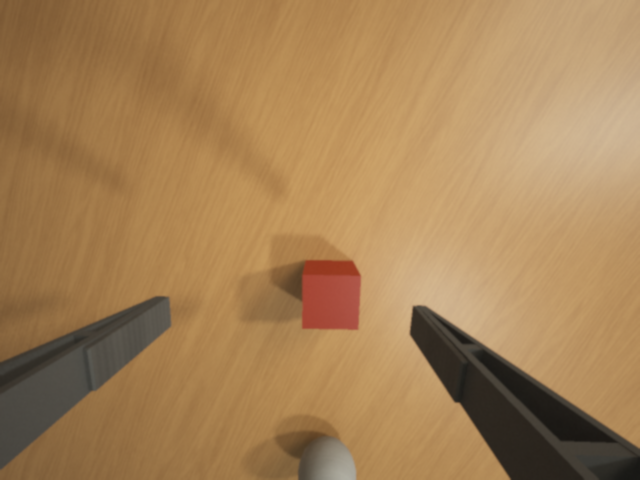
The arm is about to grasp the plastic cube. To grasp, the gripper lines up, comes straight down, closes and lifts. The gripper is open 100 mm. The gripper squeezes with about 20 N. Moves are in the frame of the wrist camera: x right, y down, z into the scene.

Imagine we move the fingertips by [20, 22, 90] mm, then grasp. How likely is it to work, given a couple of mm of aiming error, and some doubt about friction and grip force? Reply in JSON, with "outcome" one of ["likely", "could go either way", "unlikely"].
{"outcome": "likely"}

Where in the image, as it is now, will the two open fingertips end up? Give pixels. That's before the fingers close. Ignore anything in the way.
[267, 304] and [391, 309]

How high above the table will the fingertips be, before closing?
10 mm

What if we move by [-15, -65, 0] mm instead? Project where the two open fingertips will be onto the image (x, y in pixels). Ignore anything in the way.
[135, 156] and [374, 165]
